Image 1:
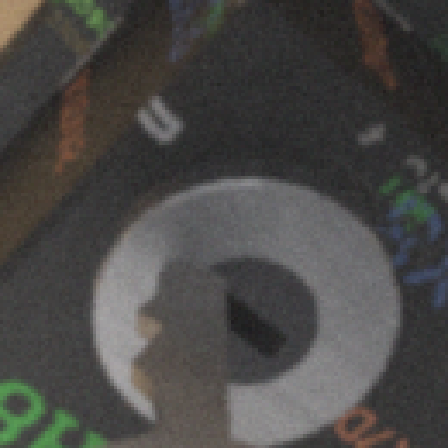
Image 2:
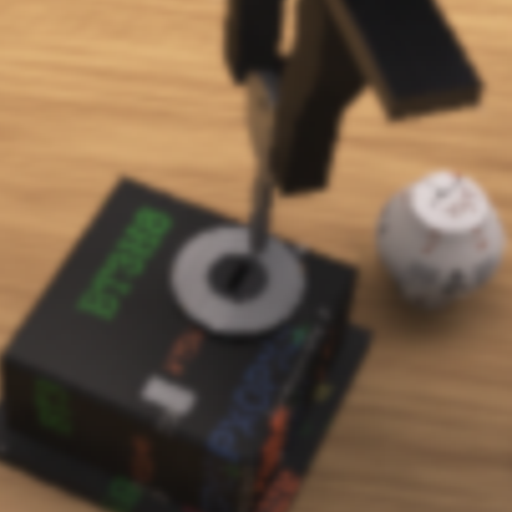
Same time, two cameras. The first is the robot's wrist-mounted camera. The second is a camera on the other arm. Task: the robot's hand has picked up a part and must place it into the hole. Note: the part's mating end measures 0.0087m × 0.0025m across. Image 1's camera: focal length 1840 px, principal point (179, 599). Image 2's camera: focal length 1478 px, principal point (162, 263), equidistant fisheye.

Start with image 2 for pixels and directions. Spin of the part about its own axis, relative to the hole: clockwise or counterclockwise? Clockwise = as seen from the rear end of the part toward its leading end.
Counterclockwise
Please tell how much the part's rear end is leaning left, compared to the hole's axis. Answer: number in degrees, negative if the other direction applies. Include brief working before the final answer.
Leading end at (255, 247)
50 mm back along its center line: (272, 100)
If it were straight, that would be at (271, 100)
The difference has a component of 0.7 px right
At about 4.77 px/mm, that's 0.7 / 4.77 = 0.1 mm
Its rear end leans asin(0.1 / 50) = 0° that way
Final answer: 0
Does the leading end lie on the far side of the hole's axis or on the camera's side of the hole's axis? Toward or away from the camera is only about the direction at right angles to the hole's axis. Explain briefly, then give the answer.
Image 2: leading end at (255, 247), hole at (237, 277)
Image 1: leading end at (179, 273), hole at (245, 322)
Let g be the gap along the axis, d the offset away from image 2's camera, and s the offset to the right in image 2
s ≈ 3.2 mm
In image 2 it looks 7.4 mm out along the axis: 0.6 g + 0.8 d - 0.01 s = 7.4
In image 1 it looks -5.1 mm out along the axis: 0.52 g - 0.38 d - 0.77 s = -5.1
Solving: g = 1.1 mm, d = 8.5 mm
Final answer: Far side
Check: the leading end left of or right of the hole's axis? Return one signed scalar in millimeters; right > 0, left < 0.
3.2
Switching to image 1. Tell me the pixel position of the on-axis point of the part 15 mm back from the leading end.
(179, 356)
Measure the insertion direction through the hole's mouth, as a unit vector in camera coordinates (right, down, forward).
[0.00, -0.64, 0.77]
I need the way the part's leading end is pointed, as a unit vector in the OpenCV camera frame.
[0.00, -0.64, 0.77]
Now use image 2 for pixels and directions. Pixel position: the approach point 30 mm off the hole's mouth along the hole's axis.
(246, 194)
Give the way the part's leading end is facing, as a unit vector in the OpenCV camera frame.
[-0.02, 0.61, 0.79]
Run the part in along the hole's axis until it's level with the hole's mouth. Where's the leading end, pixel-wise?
(254, 250)
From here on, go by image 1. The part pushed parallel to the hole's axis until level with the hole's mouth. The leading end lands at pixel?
(179, 267)
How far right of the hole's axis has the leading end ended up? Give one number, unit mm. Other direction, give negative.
-6.4
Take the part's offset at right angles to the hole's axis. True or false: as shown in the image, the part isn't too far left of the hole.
False
